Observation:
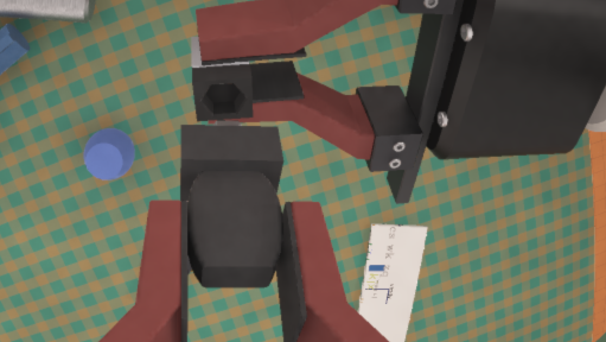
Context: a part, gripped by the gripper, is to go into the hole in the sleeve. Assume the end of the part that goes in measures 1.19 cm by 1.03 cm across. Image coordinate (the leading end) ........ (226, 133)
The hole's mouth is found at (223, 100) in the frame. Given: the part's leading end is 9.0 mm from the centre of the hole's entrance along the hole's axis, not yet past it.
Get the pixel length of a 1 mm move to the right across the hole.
3.6
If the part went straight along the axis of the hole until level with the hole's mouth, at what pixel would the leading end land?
(224, 112)
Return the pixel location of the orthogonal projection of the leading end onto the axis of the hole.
(225, 121)
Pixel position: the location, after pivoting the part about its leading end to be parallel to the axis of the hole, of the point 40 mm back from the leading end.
(235, 254)
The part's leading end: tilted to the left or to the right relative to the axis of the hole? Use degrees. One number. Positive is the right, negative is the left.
0
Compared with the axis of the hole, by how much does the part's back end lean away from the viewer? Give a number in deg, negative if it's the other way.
0
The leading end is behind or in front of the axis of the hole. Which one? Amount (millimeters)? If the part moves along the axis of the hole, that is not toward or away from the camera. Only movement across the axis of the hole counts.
behind, 4.6 mm
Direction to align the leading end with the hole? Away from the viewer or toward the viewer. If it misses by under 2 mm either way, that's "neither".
toward
